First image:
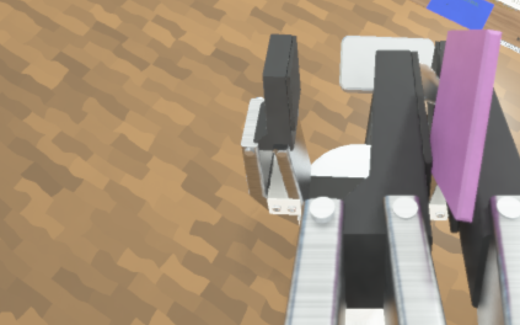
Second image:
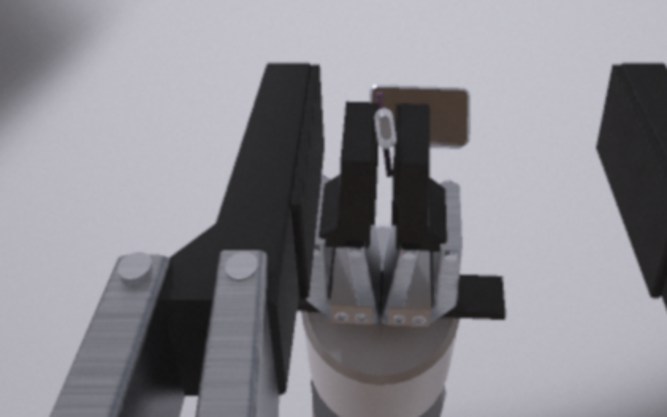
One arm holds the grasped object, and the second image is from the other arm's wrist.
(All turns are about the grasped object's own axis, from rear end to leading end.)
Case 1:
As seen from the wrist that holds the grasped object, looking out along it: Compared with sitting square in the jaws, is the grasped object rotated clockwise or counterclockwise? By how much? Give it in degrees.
clockwise, 10°
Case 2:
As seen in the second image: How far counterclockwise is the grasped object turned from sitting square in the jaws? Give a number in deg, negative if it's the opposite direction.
+10
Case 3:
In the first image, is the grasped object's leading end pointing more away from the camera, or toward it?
away
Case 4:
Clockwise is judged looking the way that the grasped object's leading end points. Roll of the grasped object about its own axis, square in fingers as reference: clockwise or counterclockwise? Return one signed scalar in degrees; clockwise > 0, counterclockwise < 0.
+10
